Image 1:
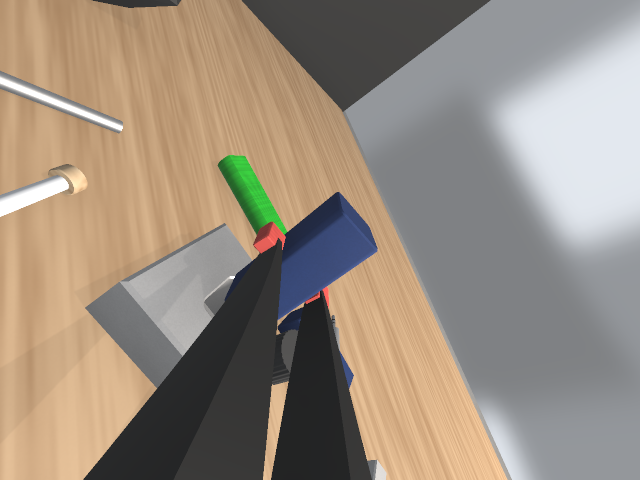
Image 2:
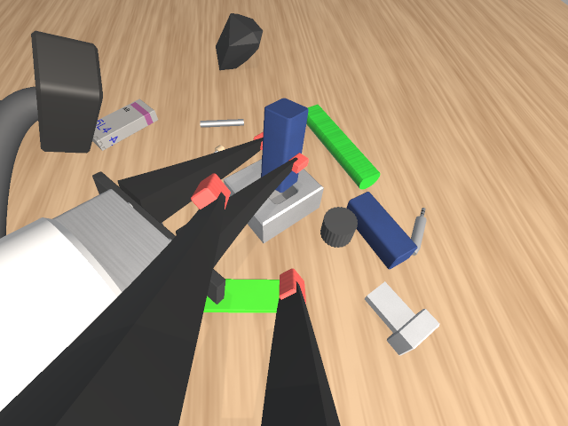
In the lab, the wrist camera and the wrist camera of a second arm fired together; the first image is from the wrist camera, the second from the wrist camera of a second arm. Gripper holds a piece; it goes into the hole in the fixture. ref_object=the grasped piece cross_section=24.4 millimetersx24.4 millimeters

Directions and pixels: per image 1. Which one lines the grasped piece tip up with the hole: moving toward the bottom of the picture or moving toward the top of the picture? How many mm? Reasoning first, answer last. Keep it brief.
Tip at [248, 301], hole at [234, 307]
Gap along the axis ≈ 10.8 mm
Pushed straight in, it lands at [234, 308]
Its miss has a component of 0.6 px toward the bottom of the picture
Scale that way ≈ 1.97 px/mm
Offset = 0.6 / 1.97 = 0.3 mm
So: 0.3 mm up
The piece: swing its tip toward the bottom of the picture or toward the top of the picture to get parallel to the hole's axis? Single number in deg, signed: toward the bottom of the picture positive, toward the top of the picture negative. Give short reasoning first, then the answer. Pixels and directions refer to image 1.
Tip at [248, 301]
50 mm back along its center line: [326, 242]
If it were straight, that would be at [331, 261]
The difference has a component of 19.7 px toward the top of the picture
At about 2.35 px/mm, that's 19.7 / 2.35 = 8.4 mm
Its tail end leans asin(8.4 / 50) = 10° that way, so its tip points toward the bottom of the picture
So: -10
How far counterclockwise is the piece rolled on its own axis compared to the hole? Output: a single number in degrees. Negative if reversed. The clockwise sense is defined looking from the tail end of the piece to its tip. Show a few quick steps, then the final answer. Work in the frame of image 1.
Across its tip, its midline runs from [230, 287] to [265, 314]
Matched to the hole, that would run from [233, 284] to [264, 318]
So it's rolled about 14° counterclockwise
So: 14
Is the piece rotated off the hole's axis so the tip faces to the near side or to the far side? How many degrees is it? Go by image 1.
7° to the near side
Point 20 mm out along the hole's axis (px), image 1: [261, 294]
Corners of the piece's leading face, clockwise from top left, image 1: [237, 273], [269, 299], [261, 332], [223, 303]
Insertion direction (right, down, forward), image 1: [-0.79, 0.42, 0.44]
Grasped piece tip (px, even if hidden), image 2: [279, 180]
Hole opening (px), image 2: [278, 188]
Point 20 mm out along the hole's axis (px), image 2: [279, 173]
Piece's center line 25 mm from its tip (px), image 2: [281, 156]
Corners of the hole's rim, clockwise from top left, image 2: [258, 185], [281, 173], [299, 190], [276, 204]
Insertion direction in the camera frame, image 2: [-0.04, 0.55, 0.83]
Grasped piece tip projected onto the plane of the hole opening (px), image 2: [278, 188]
